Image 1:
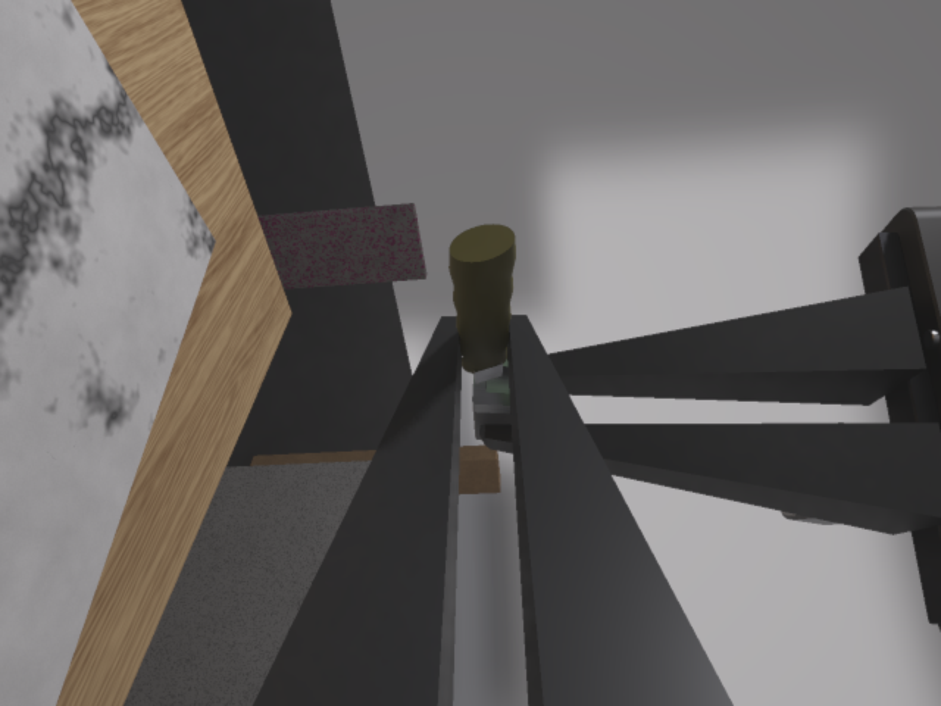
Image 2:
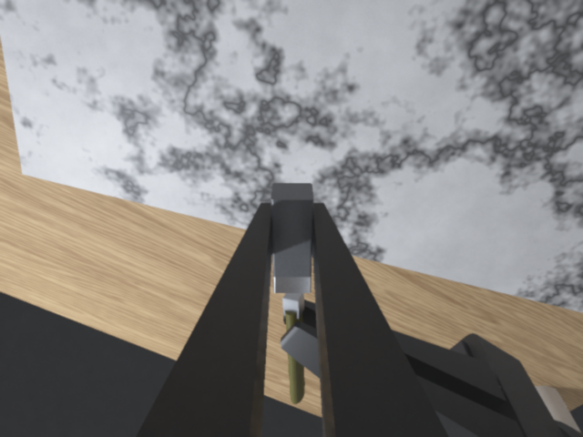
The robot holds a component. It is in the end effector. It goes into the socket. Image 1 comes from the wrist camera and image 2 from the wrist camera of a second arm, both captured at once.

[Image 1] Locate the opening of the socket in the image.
x=500, y=379

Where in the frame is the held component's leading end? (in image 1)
x=484, y=367

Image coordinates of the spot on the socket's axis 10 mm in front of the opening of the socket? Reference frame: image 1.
x=501, y=365

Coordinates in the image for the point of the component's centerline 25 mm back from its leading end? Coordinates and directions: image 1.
x=484, y=329

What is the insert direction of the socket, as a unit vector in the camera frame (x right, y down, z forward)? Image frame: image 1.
[0.03, 0.36, 0.93]

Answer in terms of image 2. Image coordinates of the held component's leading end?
x=293, y=294

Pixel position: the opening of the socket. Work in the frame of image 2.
x=292, y=281

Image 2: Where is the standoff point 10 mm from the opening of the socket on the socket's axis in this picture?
x=292, y=302

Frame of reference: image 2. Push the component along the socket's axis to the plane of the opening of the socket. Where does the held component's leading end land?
x=293, y=275

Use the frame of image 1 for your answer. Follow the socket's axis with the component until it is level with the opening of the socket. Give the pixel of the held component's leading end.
x=485, y=380

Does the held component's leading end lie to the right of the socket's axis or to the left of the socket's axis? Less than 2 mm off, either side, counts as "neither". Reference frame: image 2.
neither

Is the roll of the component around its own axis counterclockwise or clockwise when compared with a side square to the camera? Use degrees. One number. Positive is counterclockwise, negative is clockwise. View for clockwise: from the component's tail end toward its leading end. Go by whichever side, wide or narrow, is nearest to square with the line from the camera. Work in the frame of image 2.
22

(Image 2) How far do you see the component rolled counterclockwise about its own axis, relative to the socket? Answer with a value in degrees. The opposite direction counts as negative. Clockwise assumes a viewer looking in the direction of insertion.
21

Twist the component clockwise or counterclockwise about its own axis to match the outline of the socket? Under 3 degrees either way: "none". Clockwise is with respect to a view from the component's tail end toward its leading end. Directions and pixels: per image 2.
clockwise

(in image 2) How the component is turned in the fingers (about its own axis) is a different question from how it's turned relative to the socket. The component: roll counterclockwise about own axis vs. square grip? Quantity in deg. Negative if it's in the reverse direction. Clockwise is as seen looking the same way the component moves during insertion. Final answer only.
17

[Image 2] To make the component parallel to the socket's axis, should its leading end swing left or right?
right

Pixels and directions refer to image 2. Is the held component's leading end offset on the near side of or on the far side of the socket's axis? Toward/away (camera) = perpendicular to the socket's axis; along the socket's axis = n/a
far side

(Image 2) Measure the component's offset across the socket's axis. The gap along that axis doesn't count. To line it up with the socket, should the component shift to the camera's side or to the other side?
the camera's side
